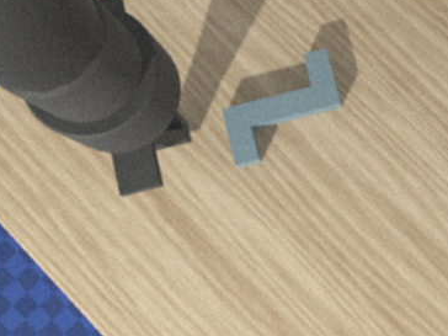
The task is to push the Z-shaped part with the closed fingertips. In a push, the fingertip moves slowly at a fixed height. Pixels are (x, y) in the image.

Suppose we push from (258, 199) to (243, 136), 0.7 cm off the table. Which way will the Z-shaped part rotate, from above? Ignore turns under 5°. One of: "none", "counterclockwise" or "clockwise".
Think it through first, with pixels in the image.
In the image, it goes mostly up.
The center of mass is at (282, 108).
The push's line passes left of the center of mass.
Pushing up, left of the center of mass, turns it clockwise.
Answer: clockwise
